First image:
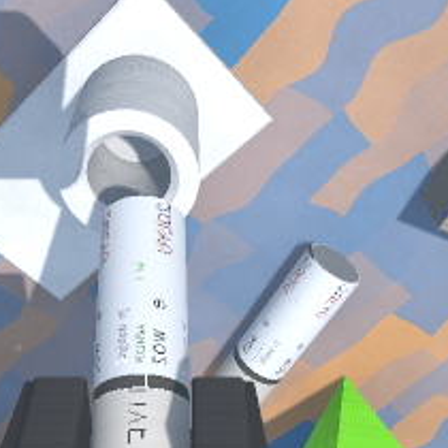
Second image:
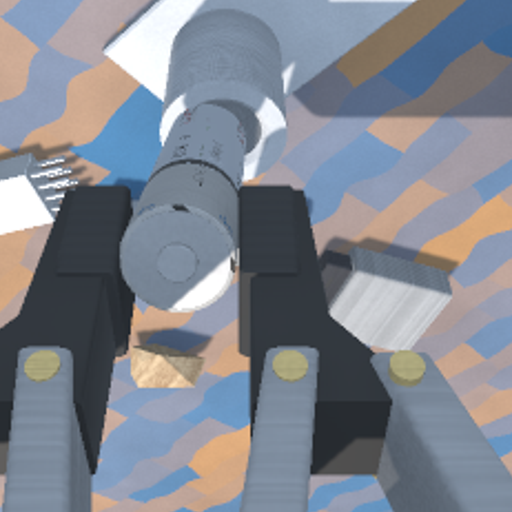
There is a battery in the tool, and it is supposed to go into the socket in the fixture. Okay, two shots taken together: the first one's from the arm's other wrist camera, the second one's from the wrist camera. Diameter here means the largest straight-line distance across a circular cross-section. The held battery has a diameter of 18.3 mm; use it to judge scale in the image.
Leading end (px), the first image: (143, 221)
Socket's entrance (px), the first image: (128, 178)
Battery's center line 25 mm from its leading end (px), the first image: (142, 319)
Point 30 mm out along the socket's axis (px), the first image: (117, 249)
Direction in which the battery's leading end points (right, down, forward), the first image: [-0.03, -0.86, 0.50]
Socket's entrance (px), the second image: (223, 135)
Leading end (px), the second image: (207, 141)
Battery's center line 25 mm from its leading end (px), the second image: (198, 176)
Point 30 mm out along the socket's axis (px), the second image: (221, 219)
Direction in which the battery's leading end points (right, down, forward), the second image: [0.03, -0.28, 0.96]
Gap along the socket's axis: 9.4 mm
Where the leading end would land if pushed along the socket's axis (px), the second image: (208, 117)
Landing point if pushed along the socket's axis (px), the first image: (145, 201)

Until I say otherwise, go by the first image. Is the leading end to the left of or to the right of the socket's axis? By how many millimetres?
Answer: Right, 4.5 mm

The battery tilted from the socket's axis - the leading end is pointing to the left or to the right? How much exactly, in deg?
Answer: Left, 5 degrees

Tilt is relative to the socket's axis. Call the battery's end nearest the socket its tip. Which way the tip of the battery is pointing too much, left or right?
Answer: It points too much to the left.

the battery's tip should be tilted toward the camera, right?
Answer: no

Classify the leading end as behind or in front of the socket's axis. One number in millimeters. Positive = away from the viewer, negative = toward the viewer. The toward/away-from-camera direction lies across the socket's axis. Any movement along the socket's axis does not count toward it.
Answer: 5.0

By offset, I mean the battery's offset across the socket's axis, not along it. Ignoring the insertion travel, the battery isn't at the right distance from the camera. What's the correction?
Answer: Bring it closer to the camera.

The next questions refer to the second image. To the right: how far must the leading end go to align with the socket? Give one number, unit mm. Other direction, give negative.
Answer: 3.9

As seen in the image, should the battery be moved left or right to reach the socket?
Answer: Right
